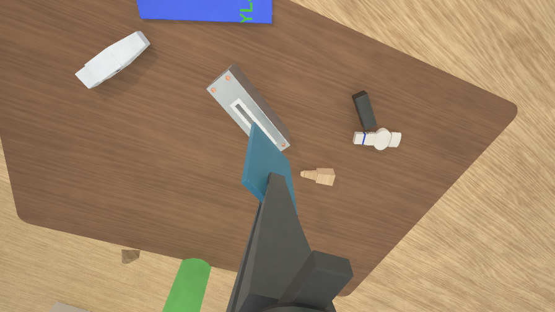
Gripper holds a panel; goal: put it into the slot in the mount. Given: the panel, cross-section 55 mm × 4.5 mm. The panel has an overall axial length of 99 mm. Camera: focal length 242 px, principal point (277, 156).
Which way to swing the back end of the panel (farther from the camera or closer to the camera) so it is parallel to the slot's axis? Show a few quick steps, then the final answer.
If it were straight, the panel would be seen about 27° from end-on
It's seen about 25° from end-on
Its back end leans 27 - 25 = 2° closer to the camera, so its tip points farther from the camera
Final answer: Farther

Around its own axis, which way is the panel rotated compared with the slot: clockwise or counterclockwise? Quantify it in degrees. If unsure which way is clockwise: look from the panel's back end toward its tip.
1 deg counterclockwise

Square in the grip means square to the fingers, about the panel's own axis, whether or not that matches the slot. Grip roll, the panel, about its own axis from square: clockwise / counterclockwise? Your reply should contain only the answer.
Clockwise

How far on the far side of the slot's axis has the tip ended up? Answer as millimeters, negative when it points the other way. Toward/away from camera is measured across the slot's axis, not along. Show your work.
Tip at (271, 143), slot at (254, 125)
Gap along the axis ≈ 21.4 mm
Pushed straight in, it lands at (271, 134)
Its miss has a component of 6.5 px farther from the camera
Scale that way ≈ 0.86 px/mm
Offset = 6.5 / 0.86 = 7.6 mm
Final answer: 7.6
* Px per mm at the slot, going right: 1.0
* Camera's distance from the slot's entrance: 25.8 cm
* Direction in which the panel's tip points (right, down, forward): [-0.03, -0.47, 0.88]
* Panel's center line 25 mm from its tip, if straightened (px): (270, 156)
